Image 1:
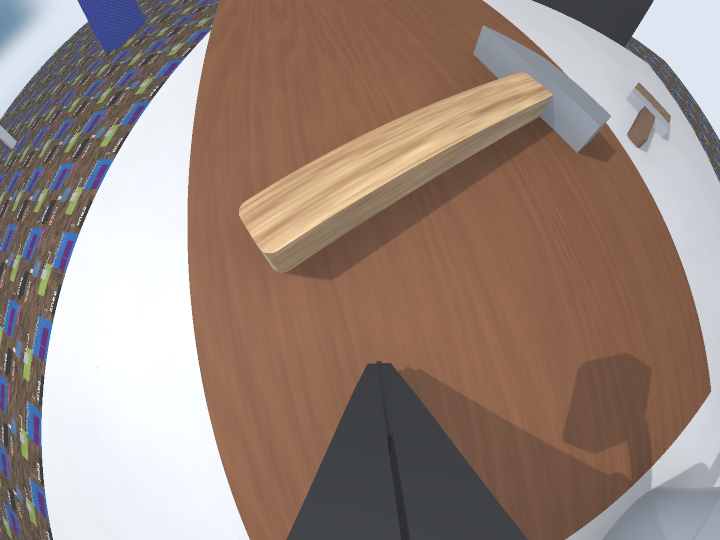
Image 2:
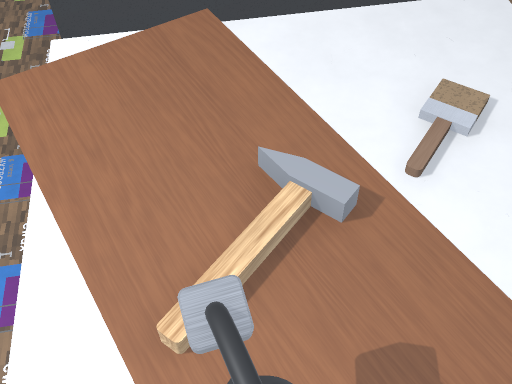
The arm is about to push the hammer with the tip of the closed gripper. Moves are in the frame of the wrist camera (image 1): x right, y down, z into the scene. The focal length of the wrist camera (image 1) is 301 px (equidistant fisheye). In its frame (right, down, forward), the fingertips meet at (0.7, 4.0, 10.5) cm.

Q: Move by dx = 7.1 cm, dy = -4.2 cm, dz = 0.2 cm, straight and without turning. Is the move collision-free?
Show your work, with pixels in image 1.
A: Path of the gripper's tip: (377, 378) to (547, 264)
Height above the table: 0.9 cm to 2.3 cm
Nothing is in the way.
Answer: Yes

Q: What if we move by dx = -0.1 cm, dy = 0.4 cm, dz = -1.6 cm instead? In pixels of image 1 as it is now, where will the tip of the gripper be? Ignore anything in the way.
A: (376, 408)

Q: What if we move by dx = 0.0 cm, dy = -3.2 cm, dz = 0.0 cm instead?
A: (378, 292)

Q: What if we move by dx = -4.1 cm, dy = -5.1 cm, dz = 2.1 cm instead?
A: (279, 245)
